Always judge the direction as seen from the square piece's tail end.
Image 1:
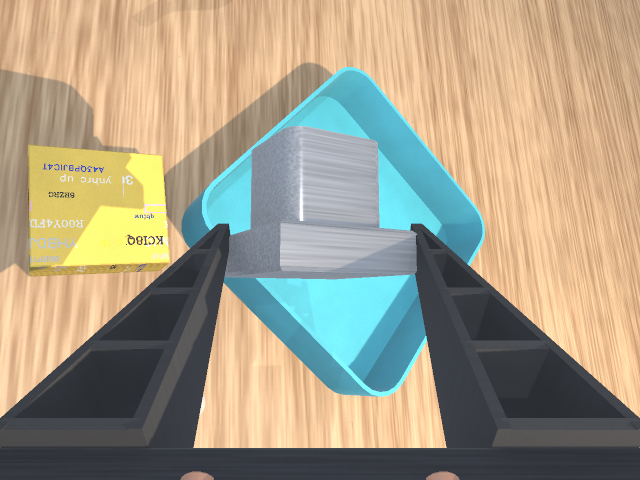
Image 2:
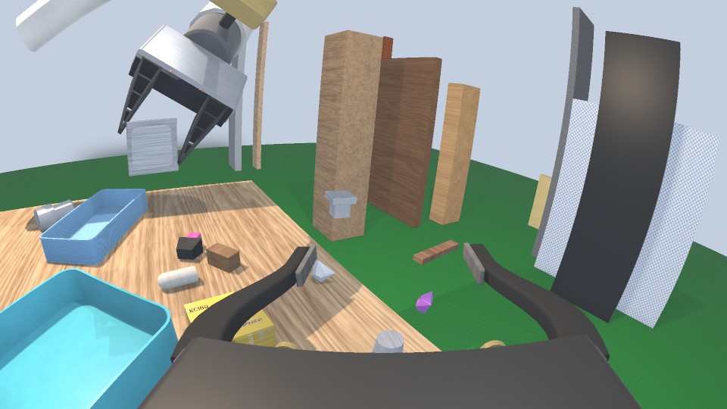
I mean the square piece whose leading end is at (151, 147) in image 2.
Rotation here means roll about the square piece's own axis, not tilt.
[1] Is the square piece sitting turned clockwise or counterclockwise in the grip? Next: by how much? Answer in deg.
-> clockwise, 31 degrees
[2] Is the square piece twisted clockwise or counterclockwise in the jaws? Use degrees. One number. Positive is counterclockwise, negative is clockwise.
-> -31
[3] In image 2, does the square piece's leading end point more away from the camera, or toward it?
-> toward
